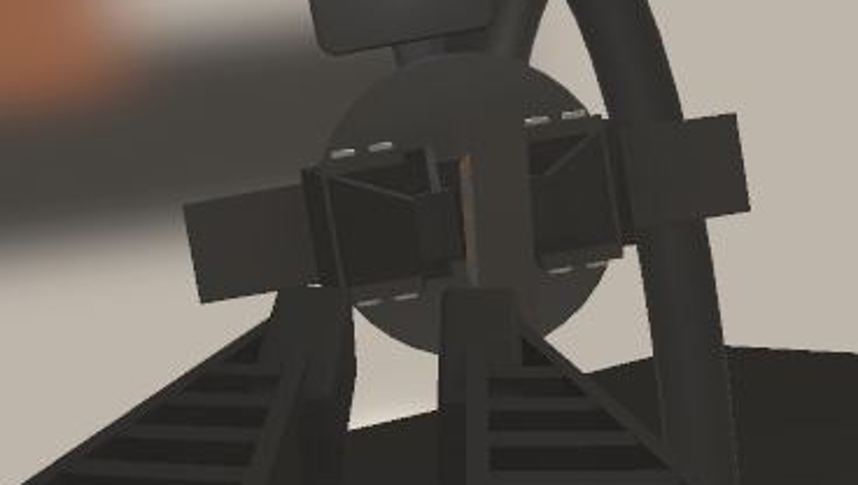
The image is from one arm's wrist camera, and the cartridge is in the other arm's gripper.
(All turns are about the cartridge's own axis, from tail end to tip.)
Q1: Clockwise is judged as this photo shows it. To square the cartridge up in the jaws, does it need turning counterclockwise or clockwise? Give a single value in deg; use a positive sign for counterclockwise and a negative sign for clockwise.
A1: +6
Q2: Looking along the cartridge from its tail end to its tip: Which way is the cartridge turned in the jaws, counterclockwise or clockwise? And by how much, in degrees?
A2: counterclockwise, 6°
